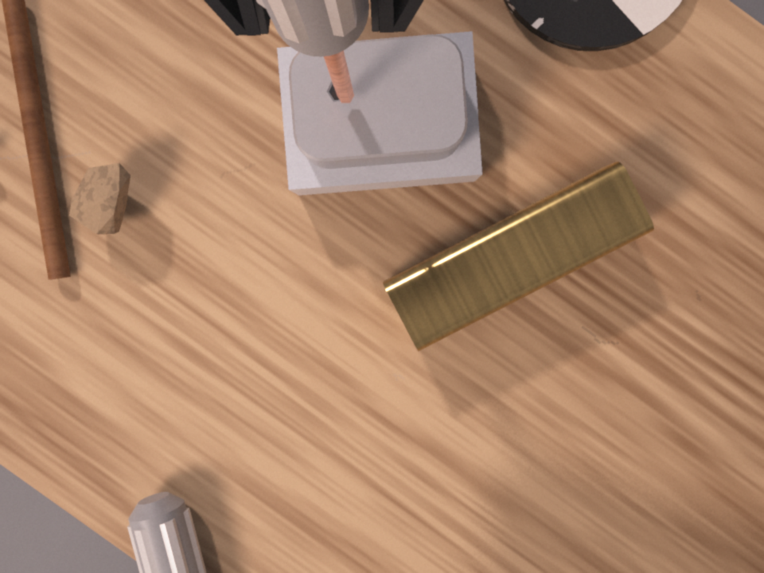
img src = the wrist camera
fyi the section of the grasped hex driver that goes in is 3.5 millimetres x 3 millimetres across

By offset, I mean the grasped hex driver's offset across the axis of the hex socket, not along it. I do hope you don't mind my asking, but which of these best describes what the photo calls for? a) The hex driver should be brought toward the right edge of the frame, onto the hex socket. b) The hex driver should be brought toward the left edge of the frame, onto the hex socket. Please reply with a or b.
b
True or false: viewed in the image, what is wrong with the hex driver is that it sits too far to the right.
True
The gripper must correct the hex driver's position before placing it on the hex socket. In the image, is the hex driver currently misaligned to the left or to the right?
To the right
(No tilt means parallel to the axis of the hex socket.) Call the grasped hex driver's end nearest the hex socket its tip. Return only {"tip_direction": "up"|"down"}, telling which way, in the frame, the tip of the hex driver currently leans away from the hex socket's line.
{"tip_direction": "down"}
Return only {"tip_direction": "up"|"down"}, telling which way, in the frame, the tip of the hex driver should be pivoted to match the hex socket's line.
{"tip_direction": "up"}
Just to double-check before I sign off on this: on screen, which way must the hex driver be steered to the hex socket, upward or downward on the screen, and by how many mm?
Upward, 1.8 mm
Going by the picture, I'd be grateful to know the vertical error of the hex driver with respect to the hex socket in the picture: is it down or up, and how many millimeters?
Down, 1.8 mm
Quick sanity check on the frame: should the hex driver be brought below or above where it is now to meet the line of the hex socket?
Above
